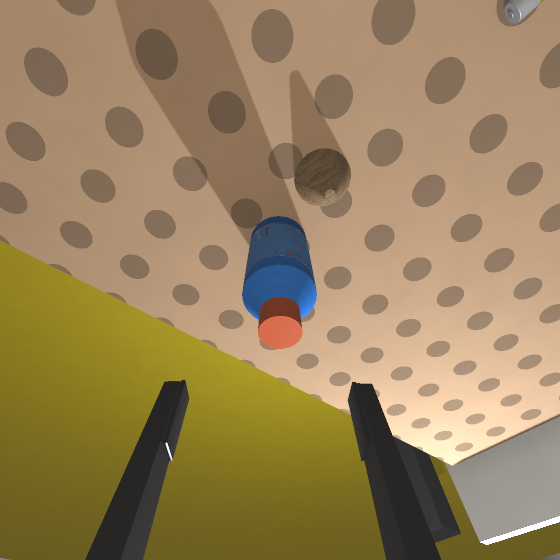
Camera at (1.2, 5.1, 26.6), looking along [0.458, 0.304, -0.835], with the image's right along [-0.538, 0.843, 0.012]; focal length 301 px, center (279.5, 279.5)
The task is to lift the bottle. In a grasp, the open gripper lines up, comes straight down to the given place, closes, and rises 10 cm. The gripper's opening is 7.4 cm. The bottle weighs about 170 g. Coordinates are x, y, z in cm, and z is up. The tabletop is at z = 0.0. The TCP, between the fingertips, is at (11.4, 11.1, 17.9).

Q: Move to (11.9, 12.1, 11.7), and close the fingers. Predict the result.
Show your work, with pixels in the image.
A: Open fingertips: (222, 317) and (336, 318)
Their height above the table: 11.7 cm
Way in: clear.
The fingers overlap it by 1.0 cm from their tips.
Width at the pads: 2.7 cm
Once gripped, the pads press on it head-on.
Weight: about 170 g
Center of mass: (279, 271), 0.4 cm horizontally from the middle of where it's gripped
The pads can hold that.
Answer: It's held firmly, and lifts cleanly.
